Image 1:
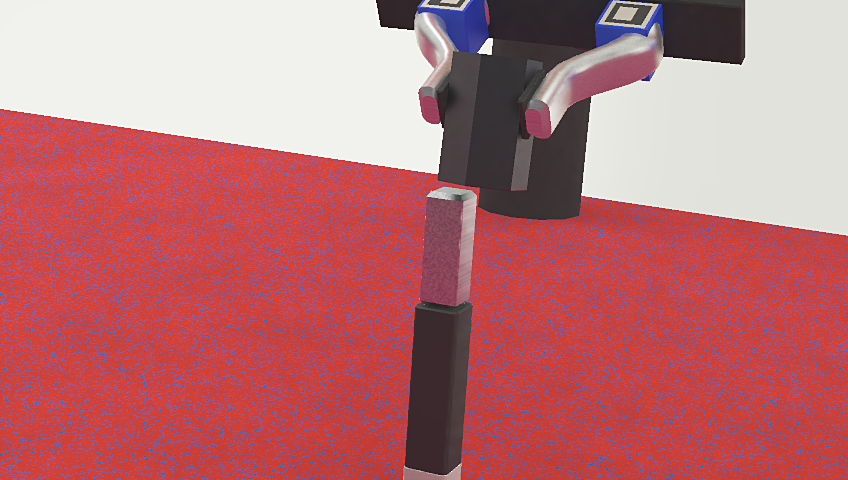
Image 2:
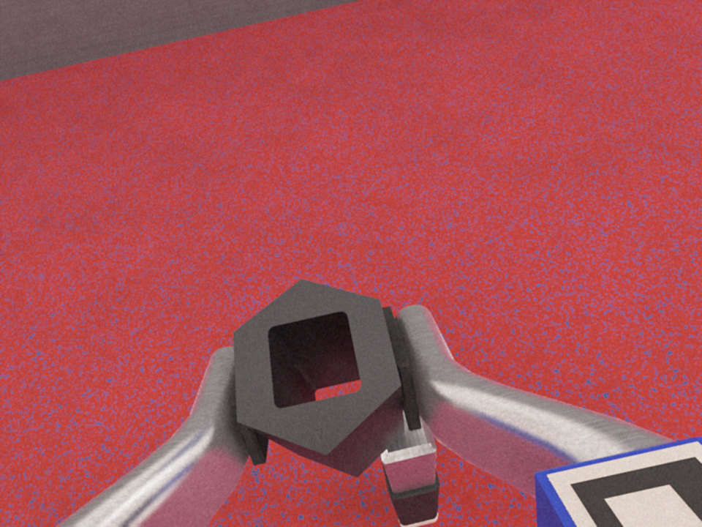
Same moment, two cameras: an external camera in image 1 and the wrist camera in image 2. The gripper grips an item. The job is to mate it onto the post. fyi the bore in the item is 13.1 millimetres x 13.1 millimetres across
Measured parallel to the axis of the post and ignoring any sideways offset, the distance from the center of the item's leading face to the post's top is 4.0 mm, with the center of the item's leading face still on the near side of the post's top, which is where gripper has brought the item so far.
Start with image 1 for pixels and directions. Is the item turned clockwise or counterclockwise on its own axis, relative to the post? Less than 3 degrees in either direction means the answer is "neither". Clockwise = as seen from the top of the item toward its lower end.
neither
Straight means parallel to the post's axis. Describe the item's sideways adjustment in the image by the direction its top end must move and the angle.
Left, 3°
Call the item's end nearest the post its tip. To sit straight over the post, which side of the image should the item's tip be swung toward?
Right
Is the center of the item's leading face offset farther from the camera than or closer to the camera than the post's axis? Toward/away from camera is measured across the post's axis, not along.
Closer
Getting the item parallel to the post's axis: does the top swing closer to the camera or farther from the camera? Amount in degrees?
Closer, 7 degrees
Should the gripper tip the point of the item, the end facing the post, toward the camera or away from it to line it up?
Away from it
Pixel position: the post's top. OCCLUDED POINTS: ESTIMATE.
(452, 190)
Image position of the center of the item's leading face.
(482, 185)
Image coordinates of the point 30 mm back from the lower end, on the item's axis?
(494, 89)
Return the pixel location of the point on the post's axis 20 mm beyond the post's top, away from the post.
(456, 128)
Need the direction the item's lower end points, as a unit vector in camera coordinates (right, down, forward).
[-0.12, 0.99, 0.10]
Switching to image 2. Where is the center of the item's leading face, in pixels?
(346, 411)
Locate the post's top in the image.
(402, 427)
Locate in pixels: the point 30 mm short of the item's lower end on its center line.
(323, 375)
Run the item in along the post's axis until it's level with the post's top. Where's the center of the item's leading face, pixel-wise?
(348, 417)
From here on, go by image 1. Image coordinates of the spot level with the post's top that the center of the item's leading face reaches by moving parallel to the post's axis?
(481, 198)
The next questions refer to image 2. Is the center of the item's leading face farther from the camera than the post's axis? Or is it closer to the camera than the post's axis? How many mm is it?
Farther, 6.3 mm
